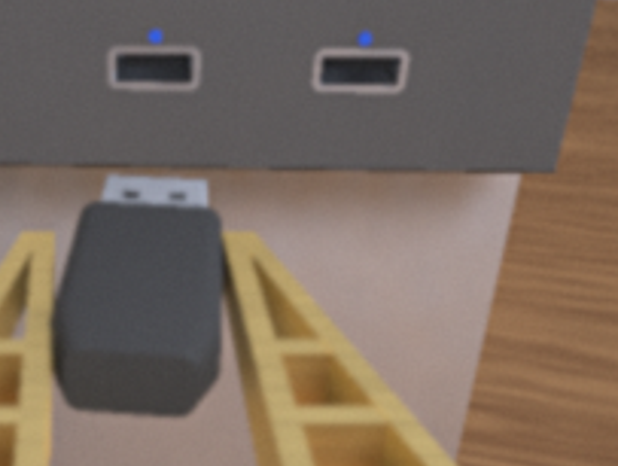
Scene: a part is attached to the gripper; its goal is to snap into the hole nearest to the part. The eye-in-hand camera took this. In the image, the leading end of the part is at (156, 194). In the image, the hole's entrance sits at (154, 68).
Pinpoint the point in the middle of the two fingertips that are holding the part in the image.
(137, 250)
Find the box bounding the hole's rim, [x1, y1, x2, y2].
[114, 53, 194, 83]
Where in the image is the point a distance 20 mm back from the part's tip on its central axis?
(145, 269)
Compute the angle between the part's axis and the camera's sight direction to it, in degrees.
23
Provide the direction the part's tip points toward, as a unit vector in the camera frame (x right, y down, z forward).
[0.12, -0.45, 0.88]
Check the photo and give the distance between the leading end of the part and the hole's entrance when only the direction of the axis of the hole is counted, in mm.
45.3
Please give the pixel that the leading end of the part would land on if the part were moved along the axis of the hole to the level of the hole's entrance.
(147, 68)
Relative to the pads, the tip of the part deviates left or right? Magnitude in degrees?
7° right
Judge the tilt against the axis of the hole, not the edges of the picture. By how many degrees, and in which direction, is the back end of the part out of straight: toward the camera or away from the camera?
3°, toward the camera
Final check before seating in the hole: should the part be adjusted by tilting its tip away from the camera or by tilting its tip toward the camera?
It should be adjusted by tilting its tip 3° toward the camera.
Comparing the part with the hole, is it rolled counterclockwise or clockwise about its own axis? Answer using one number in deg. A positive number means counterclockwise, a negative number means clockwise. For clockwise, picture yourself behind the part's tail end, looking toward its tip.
0
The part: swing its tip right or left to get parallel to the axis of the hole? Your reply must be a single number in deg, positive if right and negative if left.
-5
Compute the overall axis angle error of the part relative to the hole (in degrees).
6
